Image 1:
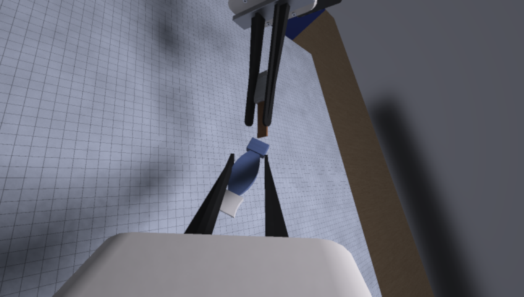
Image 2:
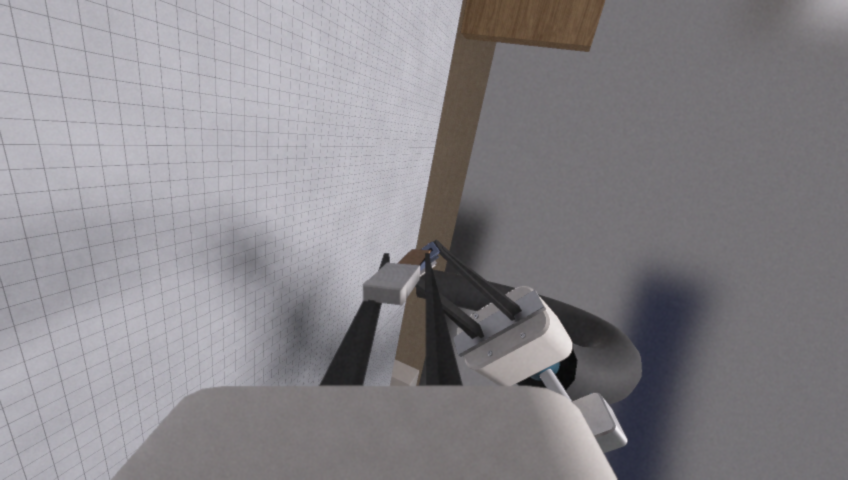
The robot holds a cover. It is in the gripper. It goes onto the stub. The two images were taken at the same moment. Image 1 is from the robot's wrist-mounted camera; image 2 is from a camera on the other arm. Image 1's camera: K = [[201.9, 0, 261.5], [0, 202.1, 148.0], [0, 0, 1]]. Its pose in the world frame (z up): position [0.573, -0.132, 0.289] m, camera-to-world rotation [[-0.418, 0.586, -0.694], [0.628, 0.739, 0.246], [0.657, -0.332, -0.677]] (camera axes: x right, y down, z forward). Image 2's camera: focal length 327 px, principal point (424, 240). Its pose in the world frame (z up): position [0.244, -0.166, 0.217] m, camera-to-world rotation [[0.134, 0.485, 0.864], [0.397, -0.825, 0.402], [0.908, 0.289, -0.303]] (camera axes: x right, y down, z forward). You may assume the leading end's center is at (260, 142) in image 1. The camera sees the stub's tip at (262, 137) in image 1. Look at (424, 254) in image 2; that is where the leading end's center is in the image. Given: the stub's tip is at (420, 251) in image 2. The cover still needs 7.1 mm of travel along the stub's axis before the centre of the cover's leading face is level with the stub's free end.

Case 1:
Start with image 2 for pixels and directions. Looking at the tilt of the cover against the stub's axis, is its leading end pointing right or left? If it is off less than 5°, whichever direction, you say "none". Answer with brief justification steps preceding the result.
Leading end at (424, 254)
50 mm back along its center line: (422, 263)
If it were straight, that would be at (438, 237)
The difference has a component of 13.9 px left
At about 1.23 px/mm, that's 13.9 / 1.23 = 11.3 mm
Its rear end leans asin(11.3 / 50) = 13° that way, so its leading end points right
Answer: Right
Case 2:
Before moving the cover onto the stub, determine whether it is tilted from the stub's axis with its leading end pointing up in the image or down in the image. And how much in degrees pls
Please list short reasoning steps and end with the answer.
Leading end at (424, 254)
50 mm back along its center line: (422, 263)
If it were straight, that would be at (438, 237)
The difference has a component of 24.9 px down in the image
At about 1.21 px/mm, that's 24.9 / 1.21 = 20.6 mm
Its rear end leans asin(20.6 / 50) = 24° that way, so its leading end points up in the image
Answer: 24° up
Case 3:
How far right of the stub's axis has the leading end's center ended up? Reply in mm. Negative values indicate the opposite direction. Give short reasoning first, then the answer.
Leading end at (424, 254), stub at (420, 251)
Gap along the axis ≈ 7.1 mm
Pushed straight on, it lands at (422, 257)
Its miss has a component of 1.2 px right
Scale that way ≈ 1.55 px/mm
Offset = 1.2 / 1.55 = 0.8 mm
Answer: +0.8
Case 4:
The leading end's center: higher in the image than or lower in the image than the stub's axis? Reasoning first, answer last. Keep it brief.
Leading end at (424, 254), stub at (420, 251)
Gap along the axis ≈ 7.1 mm
Pushed straight on, it lands at (422, 257)
Its miss has a component of 6.1 px down in the image
Scale that way ≈ 1.53 px/mm
Offset = 6.1 / 1.53 = 4.0 mm
Answer: Lower
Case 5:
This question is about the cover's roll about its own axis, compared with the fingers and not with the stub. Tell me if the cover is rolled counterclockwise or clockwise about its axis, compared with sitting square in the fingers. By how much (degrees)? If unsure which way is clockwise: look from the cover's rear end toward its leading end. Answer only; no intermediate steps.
3° clockwise
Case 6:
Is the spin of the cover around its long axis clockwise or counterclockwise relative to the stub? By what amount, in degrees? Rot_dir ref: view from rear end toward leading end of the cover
39° clockwise
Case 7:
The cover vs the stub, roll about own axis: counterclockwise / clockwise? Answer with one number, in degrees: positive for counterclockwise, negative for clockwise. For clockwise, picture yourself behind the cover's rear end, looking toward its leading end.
-39
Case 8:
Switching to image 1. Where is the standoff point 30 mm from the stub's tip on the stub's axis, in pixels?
(262, 166)
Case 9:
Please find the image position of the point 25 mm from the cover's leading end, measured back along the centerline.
(249, 164)
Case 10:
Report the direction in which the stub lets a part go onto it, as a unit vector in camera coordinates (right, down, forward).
[0.00, -0.97, 0.25]
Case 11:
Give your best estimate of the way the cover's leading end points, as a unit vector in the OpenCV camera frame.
[0.43, -0.80, 0.41]
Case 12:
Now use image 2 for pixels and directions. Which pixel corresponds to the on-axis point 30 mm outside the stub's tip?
(430, 240)
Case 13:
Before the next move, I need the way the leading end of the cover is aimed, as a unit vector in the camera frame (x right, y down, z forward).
[0.03, -0.19, -0.98]
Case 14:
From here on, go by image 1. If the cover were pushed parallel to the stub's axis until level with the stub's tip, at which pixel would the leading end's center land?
(260, 135)
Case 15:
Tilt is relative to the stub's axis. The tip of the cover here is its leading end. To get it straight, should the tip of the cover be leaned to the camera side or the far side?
Lean it 13° to the camera side.
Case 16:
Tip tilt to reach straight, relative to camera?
13° toward the camera.
